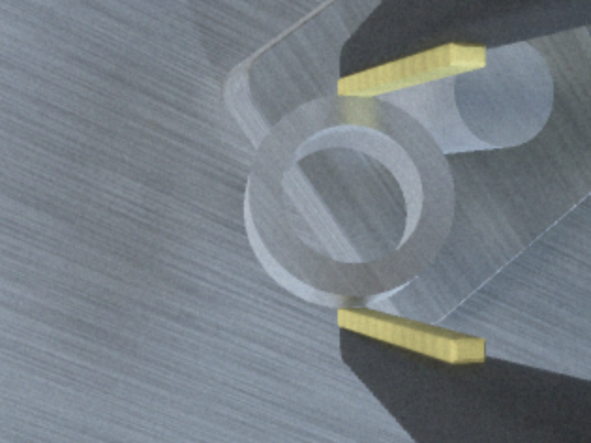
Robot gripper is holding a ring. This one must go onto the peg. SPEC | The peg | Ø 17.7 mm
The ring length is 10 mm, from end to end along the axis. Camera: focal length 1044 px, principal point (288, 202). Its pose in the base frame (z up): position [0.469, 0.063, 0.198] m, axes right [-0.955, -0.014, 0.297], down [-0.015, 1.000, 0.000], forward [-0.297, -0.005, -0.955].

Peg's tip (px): (504, 91)
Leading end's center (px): (341, 211)
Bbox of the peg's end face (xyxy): [454, 35, 553, 147]
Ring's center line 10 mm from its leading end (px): (352, 192)
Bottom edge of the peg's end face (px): (510, 146)
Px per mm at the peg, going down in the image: 6.3
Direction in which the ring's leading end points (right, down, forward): [-0.10, 0.25, 0.96]
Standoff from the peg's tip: 10.8 mm
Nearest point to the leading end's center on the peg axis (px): (540, 84)
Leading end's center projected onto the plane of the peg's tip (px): (316, 210)
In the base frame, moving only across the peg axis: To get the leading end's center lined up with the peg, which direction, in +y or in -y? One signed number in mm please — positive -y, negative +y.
19.3
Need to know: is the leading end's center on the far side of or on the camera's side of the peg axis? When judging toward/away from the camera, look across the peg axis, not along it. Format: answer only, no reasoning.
Camera's side
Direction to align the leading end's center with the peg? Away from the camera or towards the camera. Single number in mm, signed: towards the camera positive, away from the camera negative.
-33.7
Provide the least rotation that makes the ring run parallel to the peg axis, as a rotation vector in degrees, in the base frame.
[-14, -11, 0]
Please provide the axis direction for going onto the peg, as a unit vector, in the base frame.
[0.00, 0.00, -1.00]
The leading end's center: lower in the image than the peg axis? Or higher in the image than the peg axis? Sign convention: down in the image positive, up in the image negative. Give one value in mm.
14.8
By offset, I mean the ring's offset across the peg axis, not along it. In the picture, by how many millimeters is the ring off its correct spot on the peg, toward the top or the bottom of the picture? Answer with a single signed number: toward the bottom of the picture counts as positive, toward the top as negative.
+14.8 mm
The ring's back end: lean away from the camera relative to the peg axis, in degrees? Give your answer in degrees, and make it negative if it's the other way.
-9
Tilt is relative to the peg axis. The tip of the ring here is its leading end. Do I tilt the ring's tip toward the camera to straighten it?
Yes.
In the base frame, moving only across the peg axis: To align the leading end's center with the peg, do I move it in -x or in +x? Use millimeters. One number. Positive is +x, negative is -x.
-31.3
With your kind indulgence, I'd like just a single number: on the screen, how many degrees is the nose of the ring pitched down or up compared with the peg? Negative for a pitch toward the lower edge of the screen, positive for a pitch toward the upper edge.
-16°
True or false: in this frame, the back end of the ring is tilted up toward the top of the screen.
True
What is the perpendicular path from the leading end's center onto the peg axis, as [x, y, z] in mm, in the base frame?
[-31.3, -19.3, 0.0]
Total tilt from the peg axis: 18 deg
